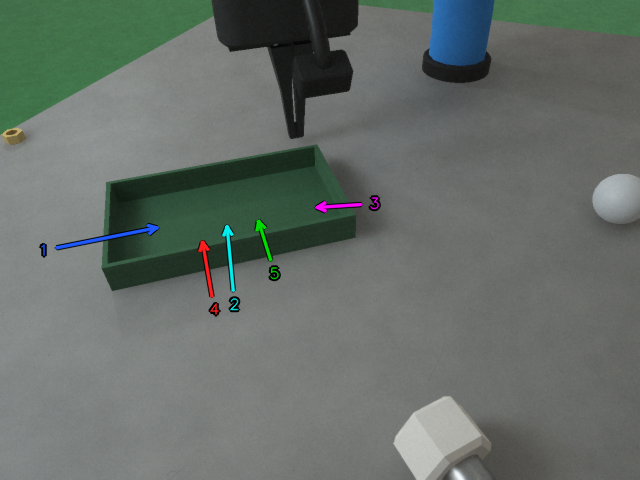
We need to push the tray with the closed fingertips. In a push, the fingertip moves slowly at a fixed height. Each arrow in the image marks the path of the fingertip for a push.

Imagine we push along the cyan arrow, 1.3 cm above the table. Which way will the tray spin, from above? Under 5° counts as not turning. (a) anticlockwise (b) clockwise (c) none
c
